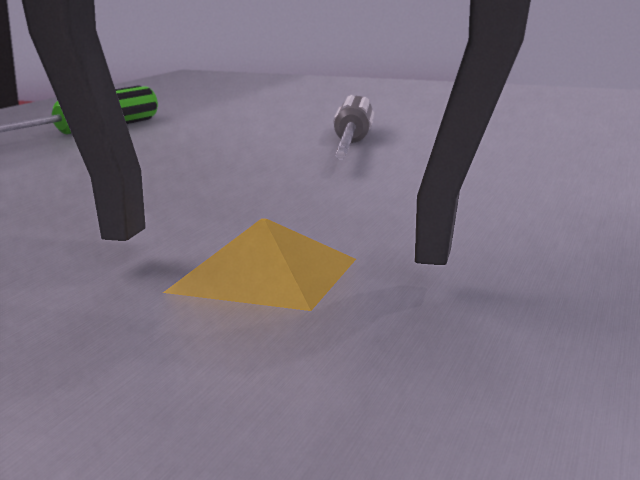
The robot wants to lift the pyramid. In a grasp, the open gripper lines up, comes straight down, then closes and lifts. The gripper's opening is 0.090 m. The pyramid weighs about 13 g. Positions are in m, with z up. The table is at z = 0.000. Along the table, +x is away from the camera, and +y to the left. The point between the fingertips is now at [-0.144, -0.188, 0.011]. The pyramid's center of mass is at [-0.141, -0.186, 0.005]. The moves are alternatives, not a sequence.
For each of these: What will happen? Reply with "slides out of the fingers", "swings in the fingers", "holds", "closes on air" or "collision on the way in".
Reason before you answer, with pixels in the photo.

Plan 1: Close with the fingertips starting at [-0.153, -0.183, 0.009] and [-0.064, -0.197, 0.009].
Open fingertips: [251, 259] and [303, 186]
Their height above the table: 0.009 m
Way in: a finger hits the pyramid at [272, 260].
Answer: collision on the way in

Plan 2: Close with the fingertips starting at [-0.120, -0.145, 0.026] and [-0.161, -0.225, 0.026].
Open fingertips: [142, 180] and [396, 213]
Their height above the table: 0.026 m
Way in: clear.
Between the pads: nothing. They close 0.007 m short of it.
Answer: closes on air
